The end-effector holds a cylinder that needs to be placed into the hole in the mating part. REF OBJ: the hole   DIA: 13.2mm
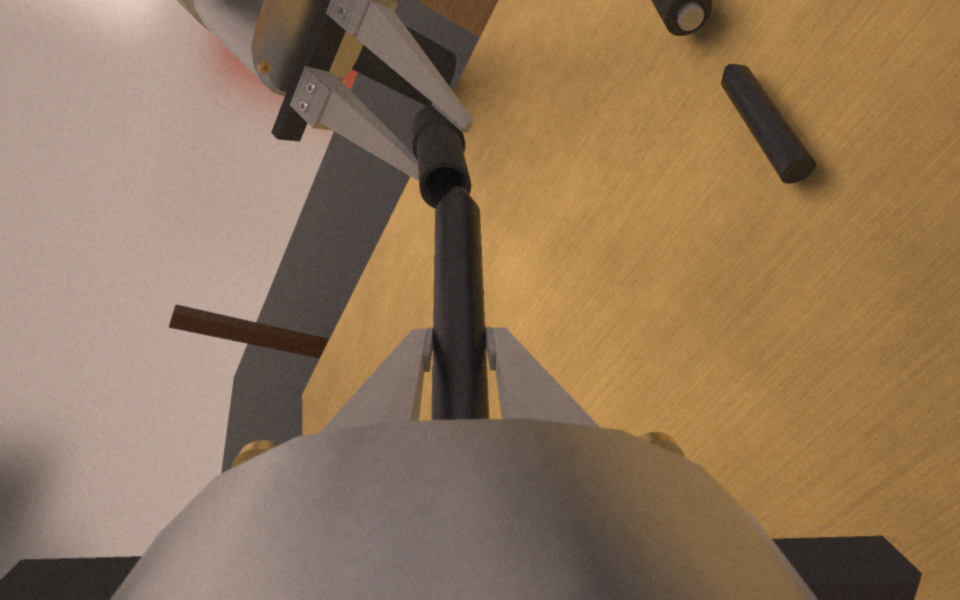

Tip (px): (457, 192)
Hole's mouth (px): (445, 187)
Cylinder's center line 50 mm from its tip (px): (459, 345)
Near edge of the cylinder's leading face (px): (456, 186)
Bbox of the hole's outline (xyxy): [423, 166, 467, 206]
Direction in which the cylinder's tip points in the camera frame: [-0.03, -0.83, 0.55]
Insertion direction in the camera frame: [-0.11, -0.60, 0.79]
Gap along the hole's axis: 8 mm
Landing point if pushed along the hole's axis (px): (455, 180)
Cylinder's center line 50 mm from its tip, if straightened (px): (477, 296)
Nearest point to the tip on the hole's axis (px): (447, 199)
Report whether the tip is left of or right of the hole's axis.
Right
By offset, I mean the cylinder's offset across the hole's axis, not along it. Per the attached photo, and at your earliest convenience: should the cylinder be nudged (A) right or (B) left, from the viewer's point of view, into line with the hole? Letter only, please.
B
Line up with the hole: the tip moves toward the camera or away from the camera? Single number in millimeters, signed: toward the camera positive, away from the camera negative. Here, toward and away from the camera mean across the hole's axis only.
-2
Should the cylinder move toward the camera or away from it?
away
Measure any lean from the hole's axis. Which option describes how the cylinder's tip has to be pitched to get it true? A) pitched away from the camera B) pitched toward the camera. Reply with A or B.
A
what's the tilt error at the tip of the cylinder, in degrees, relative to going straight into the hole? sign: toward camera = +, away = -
+19°
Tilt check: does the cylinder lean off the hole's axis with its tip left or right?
Right
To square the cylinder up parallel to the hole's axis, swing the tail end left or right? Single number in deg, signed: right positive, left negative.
7
